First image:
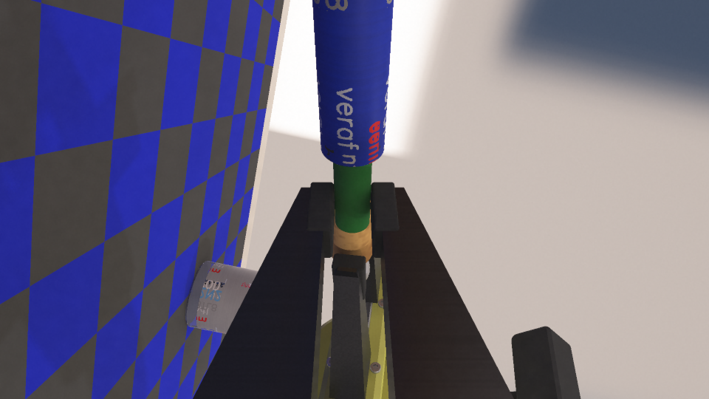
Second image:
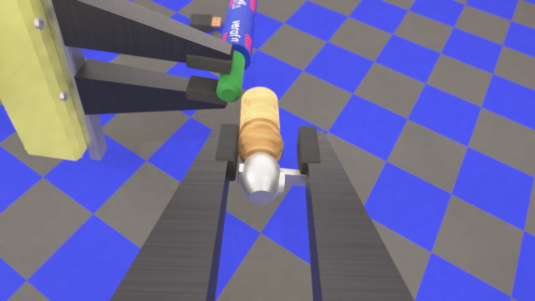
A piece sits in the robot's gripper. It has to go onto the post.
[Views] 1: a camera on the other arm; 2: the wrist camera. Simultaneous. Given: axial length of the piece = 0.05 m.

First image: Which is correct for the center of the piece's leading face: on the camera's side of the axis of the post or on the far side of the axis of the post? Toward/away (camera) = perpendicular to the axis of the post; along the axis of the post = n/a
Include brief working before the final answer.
The first image: leading end at (350, 195), post at (352, 224)
The second image: leading end at (259, 101), post at (228, 95)
Let g be the gap along the axis, d the offset away from the first image's camera, and s the offset to the right in the first image
s ≈ -0.5 mm
In the first image it looks -9.5 mm out along the axis: 0.68 g - 0.73 d = -9.5
In the second image it looks 13.5 mm across the axis (right is positive): 1.0 d - 0.04 s = 13.5
Solving: g = 0.5 mm, d = 13.5 mm
Final answer: Far side
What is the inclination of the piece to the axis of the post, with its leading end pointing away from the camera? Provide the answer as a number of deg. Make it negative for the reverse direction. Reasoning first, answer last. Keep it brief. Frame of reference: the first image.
Leading end at (350, 195)
30 mm back along its center line: (351, 250)
If it were straight, that would be at (350, 253)
The difference has a component of 2.9 px away from the camera
At about 2.06 px/mm, that's 2.9 / 2.06 = 1.4 mm
Its rear end leans asin(1.4 / 30) = 3° that way, so its leading end points towards the camera
Final answer: -3
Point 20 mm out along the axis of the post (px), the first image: (352, 264)
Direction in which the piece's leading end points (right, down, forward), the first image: [-0.01, -0.69, -0.72]
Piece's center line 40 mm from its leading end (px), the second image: (260, 174)
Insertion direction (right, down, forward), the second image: [0.02, -0.72, 0.69]
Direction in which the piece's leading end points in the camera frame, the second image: [-0.02, -0.72, 0.69]
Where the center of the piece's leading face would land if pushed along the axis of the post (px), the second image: (259, 100)
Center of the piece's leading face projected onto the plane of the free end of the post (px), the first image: (350, 194)
